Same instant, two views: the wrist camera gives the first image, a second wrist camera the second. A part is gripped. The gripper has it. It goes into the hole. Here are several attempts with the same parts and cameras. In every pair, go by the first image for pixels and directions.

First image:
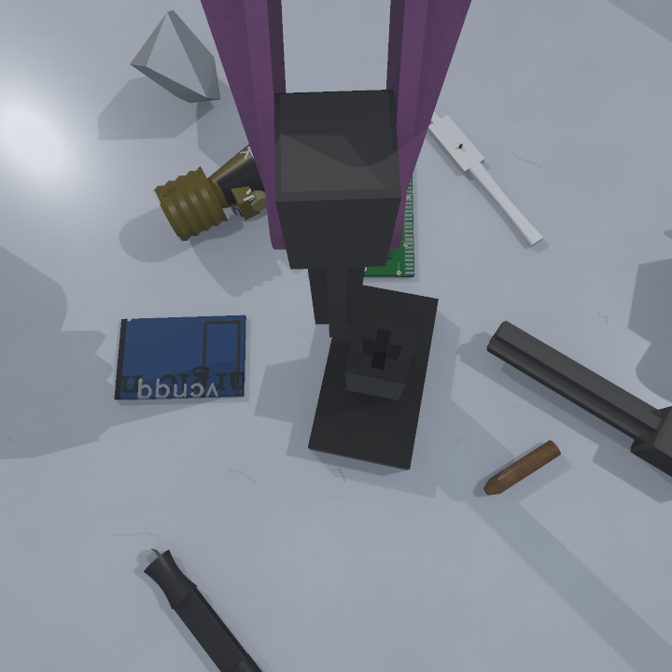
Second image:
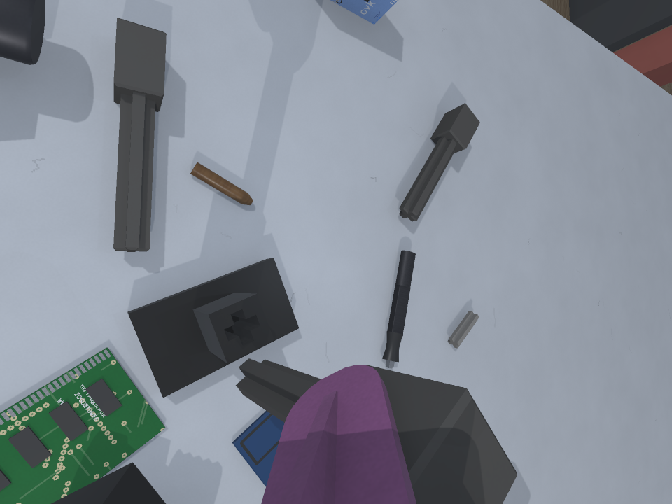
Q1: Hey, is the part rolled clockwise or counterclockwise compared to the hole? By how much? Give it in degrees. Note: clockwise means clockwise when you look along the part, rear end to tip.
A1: 14.0 degrees counterclockwise

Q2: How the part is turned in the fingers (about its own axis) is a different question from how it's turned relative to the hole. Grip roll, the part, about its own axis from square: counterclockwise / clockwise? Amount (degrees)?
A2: 2.1 degrees counterclockwise

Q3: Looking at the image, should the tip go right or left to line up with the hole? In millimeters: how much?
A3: 15.5 mm right

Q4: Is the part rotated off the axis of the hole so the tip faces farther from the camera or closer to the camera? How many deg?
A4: 1.9 degrees farther

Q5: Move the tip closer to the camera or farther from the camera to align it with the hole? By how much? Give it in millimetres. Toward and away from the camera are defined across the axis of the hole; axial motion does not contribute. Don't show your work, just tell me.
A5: 7.5 mm closer

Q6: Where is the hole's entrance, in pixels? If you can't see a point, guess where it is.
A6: (381, 349)

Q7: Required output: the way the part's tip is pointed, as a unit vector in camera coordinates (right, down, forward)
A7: [0.00, 0.25, 0.97]

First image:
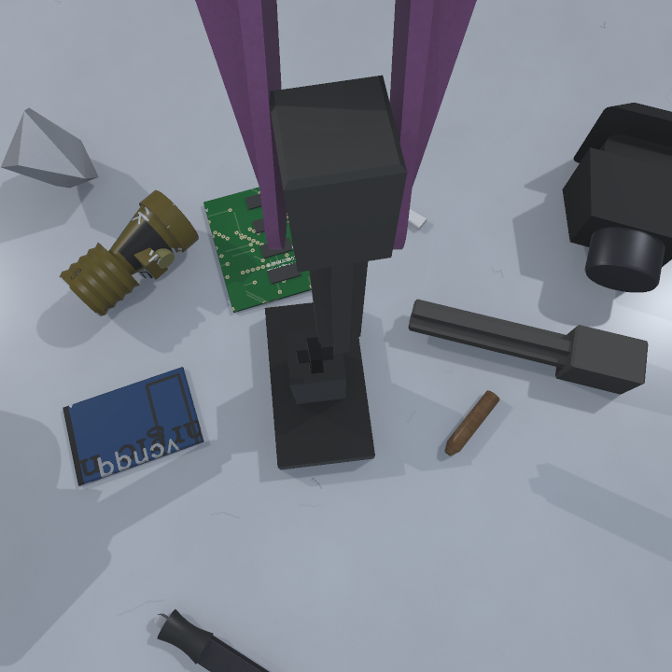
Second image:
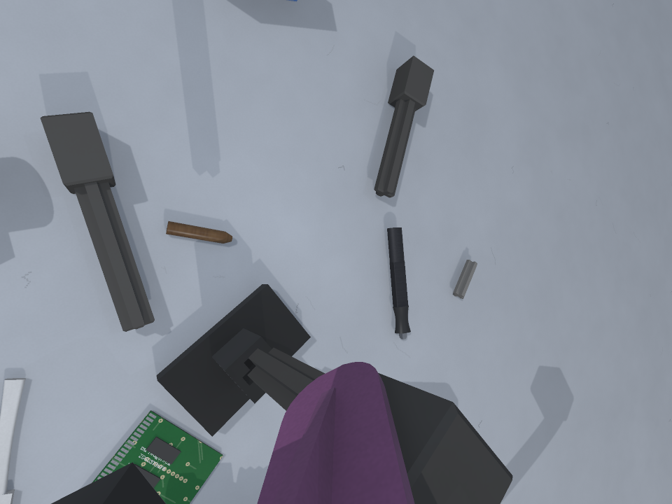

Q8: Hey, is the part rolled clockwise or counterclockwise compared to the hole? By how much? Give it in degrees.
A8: 2.9 degrees counterclockwise

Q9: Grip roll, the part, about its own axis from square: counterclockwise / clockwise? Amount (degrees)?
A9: 9.6 degrees counterclockwise

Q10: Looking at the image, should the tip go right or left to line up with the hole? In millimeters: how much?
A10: 8.7 mm left

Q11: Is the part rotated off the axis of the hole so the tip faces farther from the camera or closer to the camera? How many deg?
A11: 0.0 degrees

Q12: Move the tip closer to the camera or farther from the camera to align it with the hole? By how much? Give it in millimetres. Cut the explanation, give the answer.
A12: 1.0 mm farther

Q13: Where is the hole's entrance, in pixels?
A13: (315, 355)

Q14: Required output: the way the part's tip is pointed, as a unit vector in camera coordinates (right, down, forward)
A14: [0.01, 0.33, 0.95]

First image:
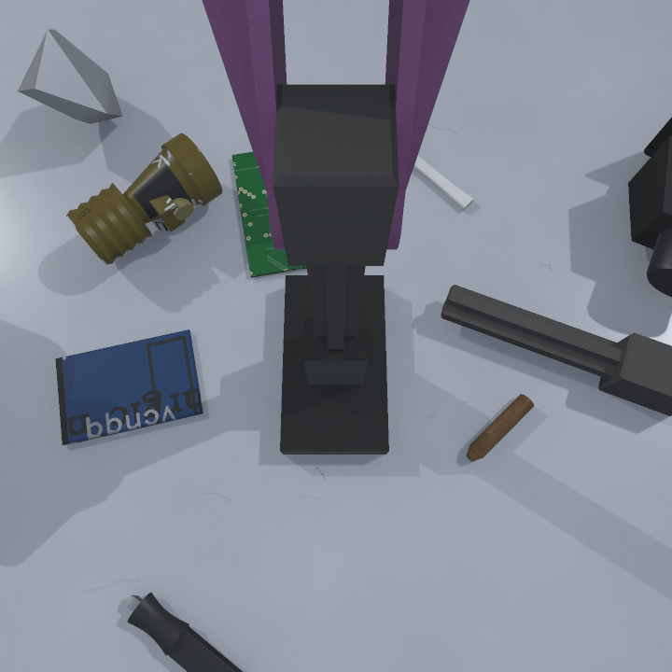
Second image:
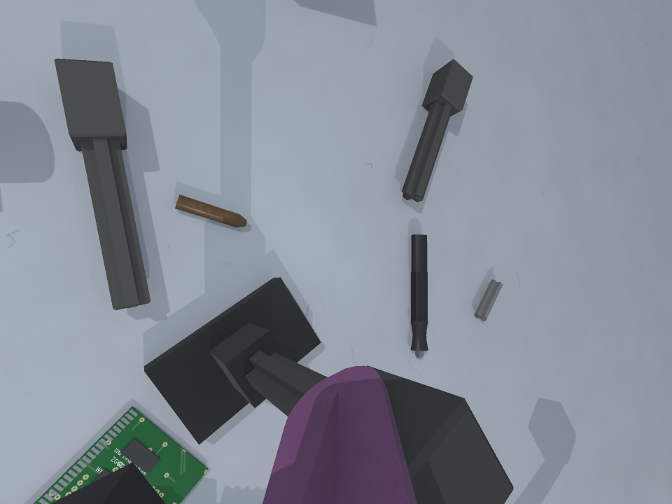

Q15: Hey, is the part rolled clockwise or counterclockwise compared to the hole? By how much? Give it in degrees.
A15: 0.0 degrees

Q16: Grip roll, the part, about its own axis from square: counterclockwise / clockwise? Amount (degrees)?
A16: 0.0 degrees

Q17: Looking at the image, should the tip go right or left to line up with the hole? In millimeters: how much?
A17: 0.0 mm

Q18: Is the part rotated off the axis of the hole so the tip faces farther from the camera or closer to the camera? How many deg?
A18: 0.1 degrees farther

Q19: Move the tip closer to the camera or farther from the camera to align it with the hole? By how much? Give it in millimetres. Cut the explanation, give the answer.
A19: 0.1 mm closer

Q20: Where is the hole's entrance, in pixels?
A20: (336, 330)

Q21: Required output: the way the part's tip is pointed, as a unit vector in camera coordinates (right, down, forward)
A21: [0.00, 0.31, 0.95]

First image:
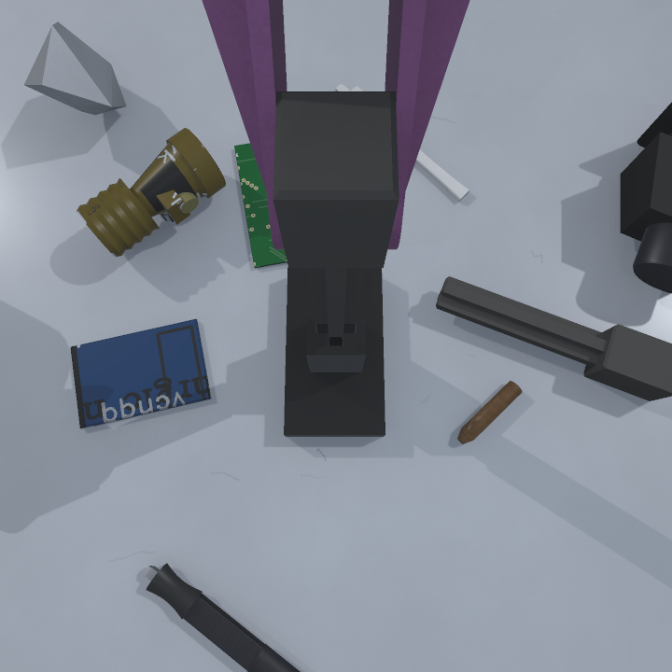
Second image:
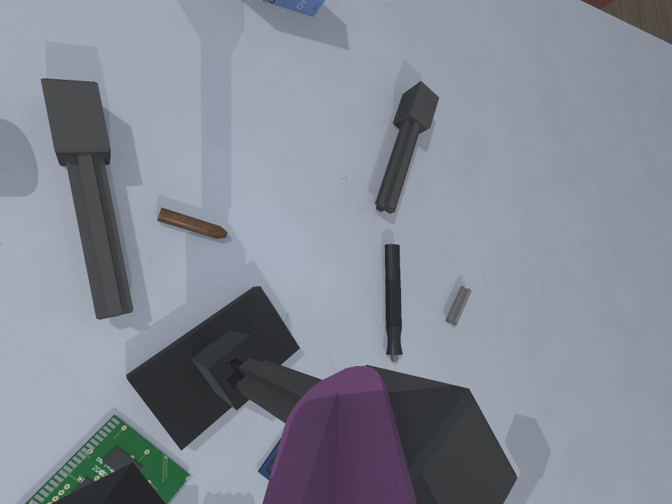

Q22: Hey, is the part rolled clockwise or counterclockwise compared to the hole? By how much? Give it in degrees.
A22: 0.0 degrees

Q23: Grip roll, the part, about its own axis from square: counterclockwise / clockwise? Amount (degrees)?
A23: 0.0 degrees

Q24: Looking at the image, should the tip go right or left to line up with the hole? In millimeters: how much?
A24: 0.0 mm

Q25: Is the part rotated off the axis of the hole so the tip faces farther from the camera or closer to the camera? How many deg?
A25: 0.0 degrees

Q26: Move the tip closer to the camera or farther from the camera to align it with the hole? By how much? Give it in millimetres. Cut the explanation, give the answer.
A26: 0.0 mm

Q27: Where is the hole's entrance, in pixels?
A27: (336, 326)

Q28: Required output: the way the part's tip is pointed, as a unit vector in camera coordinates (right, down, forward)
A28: [0.00, 0.25, 0.97]

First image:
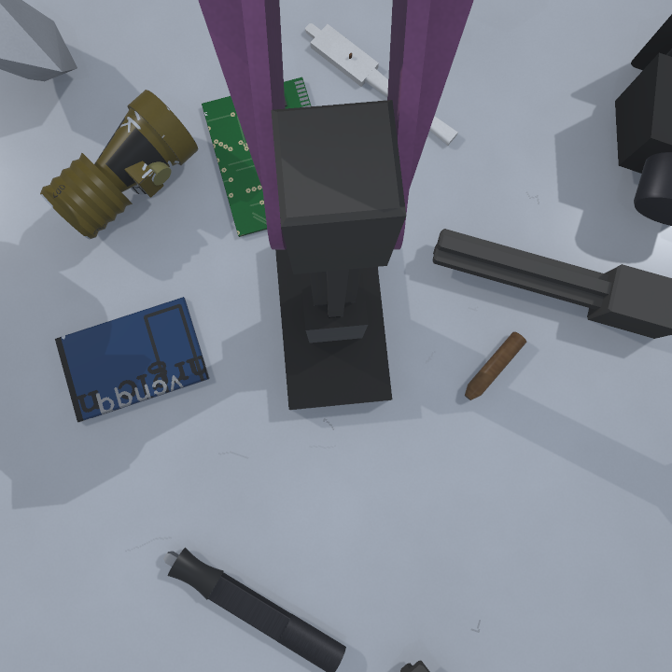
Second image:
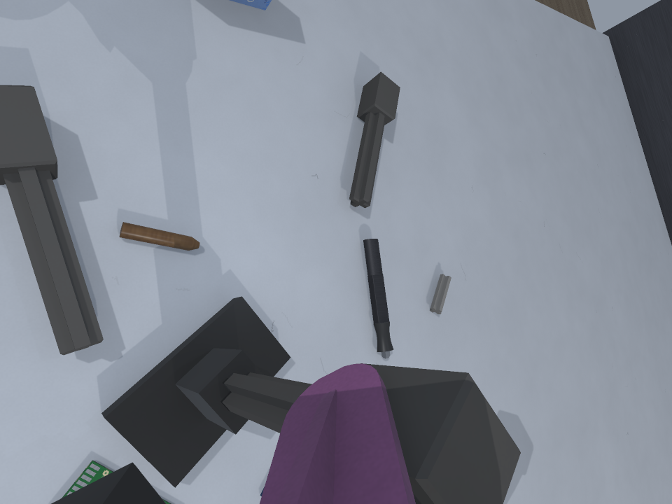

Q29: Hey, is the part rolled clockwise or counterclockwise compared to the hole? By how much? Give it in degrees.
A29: 0.0 degrees

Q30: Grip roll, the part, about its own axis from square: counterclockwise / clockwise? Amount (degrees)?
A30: 5.5 degrees counterclockwise

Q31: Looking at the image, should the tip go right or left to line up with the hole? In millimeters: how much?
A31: 0.0 mm

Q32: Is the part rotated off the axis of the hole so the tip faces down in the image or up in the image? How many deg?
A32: 0.2 degrees down

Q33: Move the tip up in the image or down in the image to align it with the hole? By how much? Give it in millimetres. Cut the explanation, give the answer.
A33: 0.0 mm

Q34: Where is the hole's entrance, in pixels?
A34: (333, 296)

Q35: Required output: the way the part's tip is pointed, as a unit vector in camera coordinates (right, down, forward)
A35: [-0.01, 0.14, 0.99]

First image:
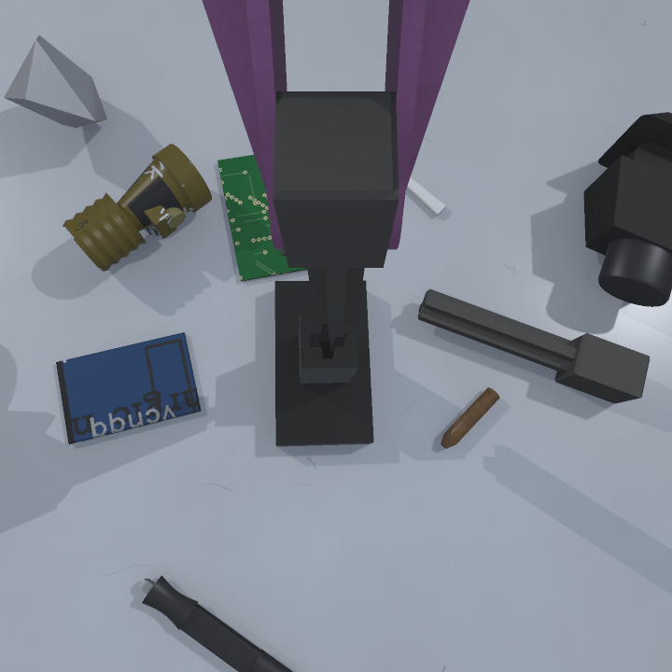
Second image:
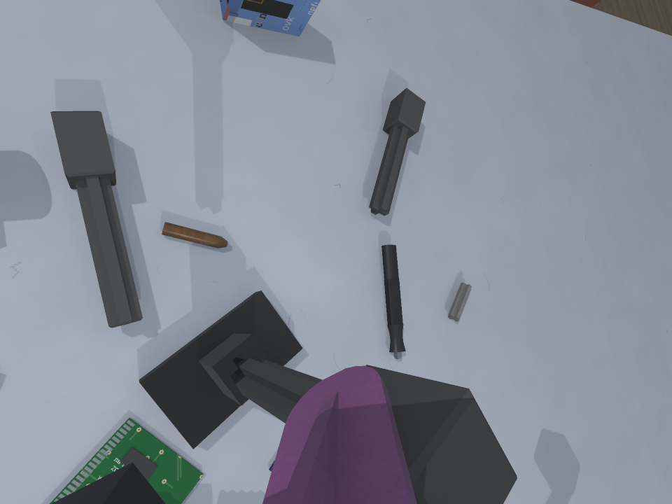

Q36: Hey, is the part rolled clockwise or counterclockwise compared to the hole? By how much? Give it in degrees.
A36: 1.8 degrees clockwise

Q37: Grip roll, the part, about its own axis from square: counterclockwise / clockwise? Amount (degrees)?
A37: 0.0 degrees

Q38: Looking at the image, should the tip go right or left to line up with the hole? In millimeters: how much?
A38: 1.1 mm left

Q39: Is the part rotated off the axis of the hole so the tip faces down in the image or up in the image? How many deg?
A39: 0.1 degrees up

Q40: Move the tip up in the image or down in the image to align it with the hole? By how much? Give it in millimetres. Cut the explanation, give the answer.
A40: 2.8 mm down

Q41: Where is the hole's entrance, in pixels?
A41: (328, 340)

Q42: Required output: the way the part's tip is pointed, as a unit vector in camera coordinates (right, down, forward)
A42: [0.00, 0.25, 0.97]
